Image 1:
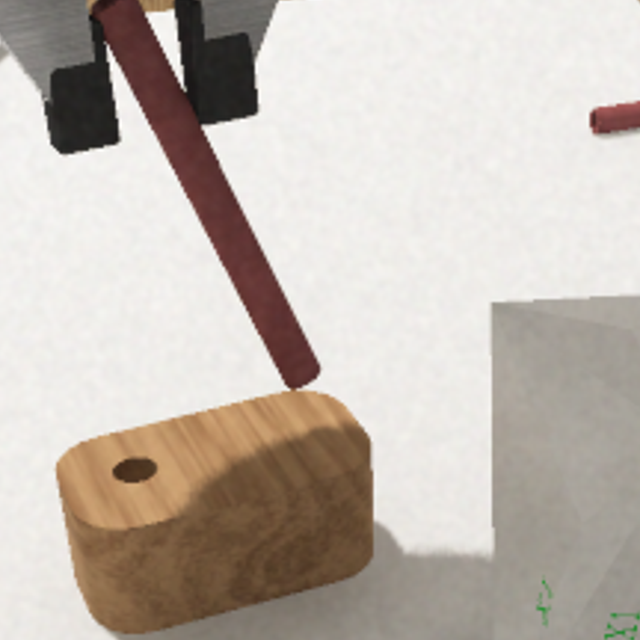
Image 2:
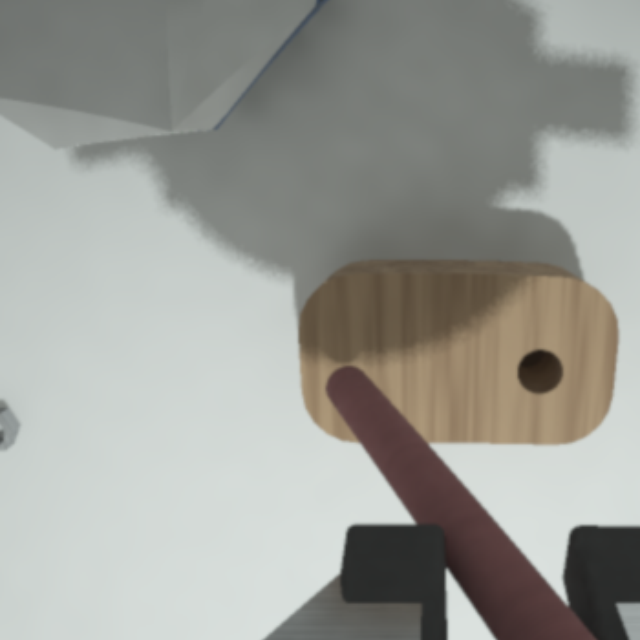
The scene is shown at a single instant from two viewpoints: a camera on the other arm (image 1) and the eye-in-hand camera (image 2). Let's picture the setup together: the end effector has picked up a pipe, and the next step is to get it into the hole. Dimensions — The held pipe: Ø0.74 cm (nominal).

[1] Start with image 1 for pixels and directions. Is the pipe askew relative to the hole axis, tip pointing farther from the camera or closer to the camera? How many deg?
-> Farther, 1 degree

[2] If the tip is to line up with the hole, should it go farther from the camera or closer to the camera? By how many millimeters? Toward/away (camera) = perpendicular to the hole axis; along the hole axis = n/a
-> Closer, 9.1 mm

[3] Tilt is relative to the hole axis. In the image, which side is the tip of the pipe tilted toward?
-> Right

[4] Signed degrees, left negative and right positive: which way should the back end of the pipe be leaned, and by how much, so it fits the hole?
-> +21°
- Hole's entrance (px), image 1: (135, 469)
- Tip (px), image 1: (303, 375)
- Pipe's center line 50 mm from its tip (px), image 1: (181, 137)
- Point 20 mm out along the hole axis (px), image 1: (121, 374)
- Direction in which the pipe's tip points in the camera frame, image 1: [0.43, 0.64, 0.63]
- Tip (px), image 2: (347, 386)
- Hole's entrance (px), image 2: (540, 371)
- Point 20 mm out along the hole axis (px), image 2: (559, 404)
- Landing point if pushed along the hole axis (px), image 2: (353, 369)
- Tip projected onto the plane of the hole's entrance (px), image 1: (305, 427)
